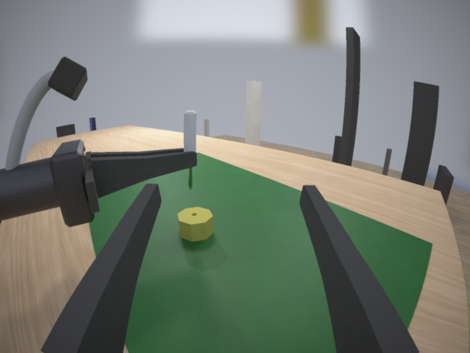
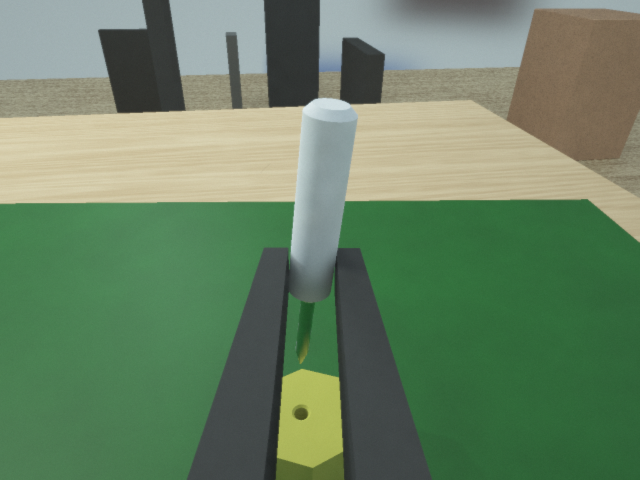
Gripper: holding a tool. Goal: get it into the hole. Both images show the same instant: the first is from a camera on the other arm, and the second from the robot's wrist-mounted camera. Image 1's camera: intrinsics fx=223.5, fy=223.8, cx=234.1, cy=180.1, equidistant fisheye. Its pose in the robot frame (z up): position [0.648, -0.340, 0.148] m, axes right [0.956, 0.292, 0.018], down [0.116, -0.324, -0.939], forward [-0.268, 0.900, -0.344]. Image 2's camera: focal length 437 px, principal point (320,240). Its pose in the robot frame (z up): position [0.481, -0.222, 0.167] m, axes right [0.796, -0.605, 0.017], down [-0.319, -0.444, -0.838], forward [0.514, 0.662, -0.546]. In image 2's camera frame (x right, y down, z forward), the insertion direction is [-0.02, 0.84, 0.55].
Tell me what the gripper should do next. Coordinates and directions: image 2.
Swing the tool's upper end 5° left, pivoting on its bottom. Move the tool 2.5 mm away from the camera. Then slide it straight in.
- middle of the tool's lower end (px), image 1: (190,190)
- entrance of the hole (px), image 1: (194,214)
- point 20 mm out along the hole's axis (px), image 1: (193,198)
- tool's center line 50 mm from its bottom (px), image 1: (190,146)
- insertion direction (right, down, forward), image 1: [-0.02, 0.94, 0.34]
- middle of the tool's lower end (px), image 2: (300,363)
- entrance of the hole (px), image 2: (301,412)
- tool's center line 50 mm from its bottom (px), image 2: (315,238)
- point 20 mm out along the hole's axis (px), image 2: (301,377)
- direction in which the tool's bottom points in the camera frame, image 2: [-0.11, 0.83, 0.55]
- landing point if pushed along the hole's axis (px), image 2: (301,418)
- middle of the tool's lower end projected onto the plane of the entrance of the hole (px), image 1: (192,214)
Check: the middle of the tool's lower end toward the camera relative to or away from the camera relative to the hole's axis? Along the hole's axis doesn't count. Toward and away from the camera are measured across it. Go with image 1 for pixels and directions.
toward
